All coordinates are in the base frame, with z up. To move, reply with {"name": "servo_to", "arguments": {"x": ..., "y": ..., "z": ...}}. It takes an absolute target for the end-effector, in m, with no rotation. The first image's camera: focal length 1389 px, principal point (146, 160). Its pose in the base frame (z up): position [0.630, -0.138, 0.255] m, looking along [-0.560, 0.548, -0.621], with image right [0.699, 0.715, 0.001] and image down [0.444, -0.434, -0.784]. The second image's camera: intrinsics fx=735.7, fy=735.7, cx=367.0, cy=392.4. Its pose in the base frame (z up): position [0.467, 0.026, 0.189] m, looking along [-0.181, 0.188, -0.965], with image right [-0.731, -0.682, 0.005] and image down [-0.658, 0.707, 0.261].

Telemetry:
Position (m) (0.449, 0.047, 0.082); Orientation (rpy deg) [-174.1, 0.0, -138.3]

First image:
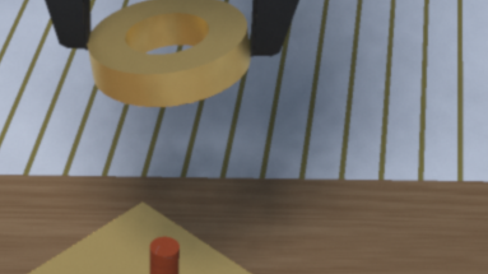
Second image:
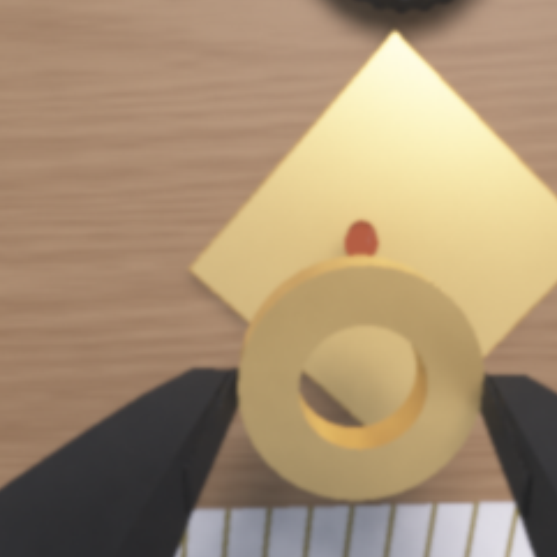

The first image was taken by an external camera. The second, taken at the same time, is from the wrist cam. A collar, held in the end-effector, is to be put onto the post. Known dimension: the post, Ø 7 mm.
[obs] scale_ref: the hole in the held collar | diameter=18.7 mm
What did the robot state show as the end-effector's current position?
(0.449, 0.047, 0.082)
